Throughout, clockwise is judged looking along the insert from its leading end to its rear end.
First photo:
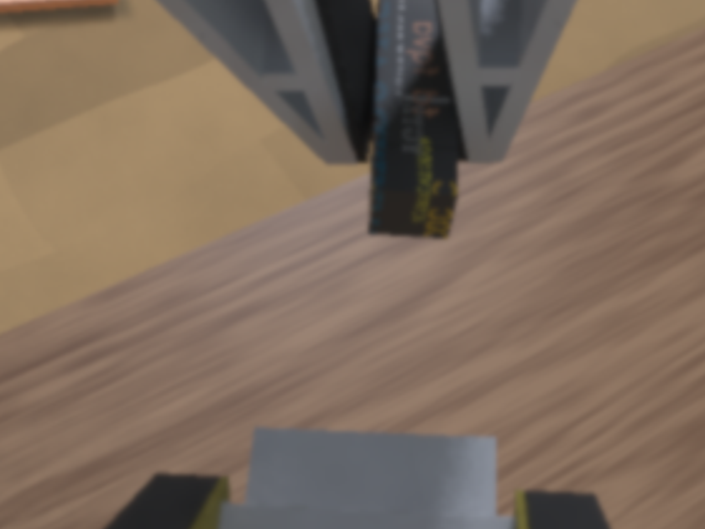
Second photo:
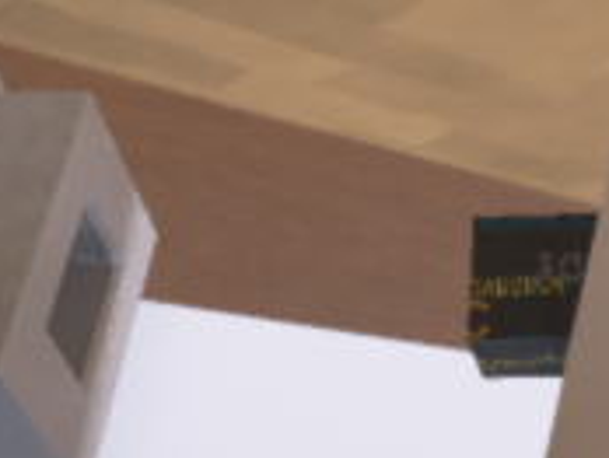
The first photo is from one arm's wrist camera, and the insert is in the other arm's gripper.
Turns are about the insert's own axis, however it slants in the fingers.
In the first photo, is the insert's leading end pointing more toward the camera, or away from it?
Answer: Toward
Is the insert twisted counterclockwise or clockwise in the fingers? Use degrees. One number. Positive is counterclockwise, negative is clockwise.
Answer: -12
